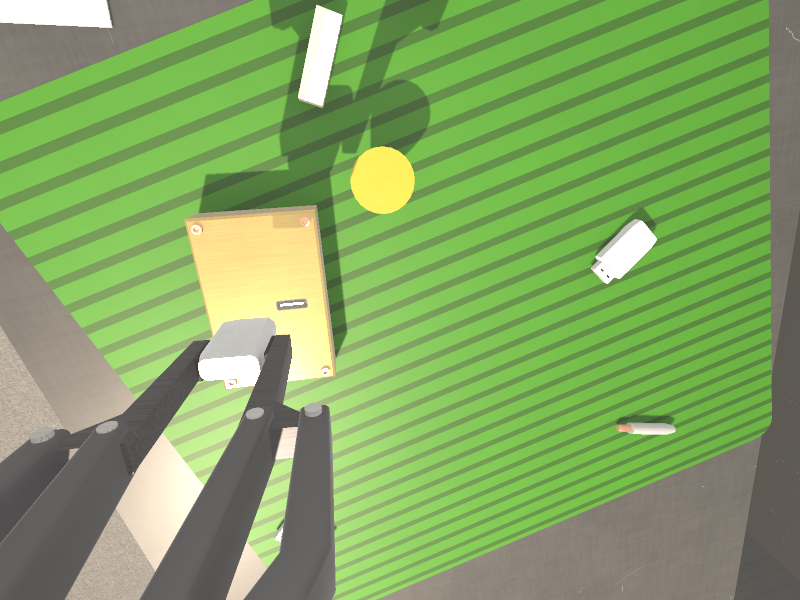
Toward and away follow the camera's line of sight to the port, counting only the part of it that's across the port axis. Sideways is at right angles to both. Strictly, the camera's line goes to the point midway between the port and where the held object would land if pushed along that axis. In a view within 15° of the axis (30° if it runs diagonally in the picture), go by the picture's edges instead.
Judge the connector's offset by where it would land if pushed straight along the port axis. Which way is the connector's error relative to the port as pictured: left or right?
Left
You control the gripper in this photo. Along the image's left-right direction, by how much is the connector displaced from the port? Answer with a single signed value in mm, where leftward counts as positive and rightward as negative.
+14.3 mm
